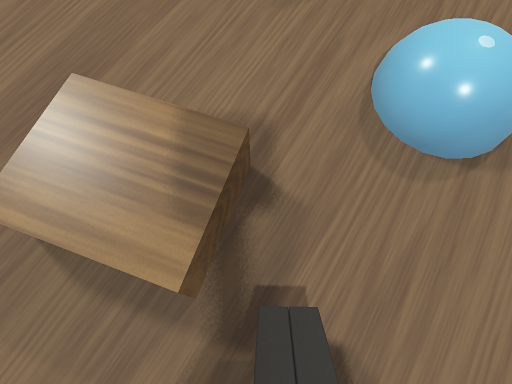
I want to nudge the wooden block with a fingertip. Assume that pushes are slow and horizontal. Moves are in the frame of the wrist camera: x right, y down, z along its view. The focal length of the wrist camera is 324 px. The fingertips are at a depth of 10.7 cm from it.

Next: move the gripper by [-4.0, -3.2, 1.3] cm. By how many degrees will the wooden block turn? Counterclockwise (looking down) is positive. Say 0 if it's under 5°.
0

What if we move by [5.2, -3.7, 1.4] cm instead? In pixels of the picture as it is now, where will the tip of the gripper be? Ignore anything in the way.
[422, 209]

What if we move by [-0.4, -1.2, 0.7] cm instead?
[273, 280]

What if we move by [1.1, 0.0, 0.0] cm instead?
[320, 323]

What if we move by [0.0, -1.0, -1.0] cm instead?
[290, 303]

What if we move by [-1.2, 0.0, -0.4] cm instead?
[250, 328]
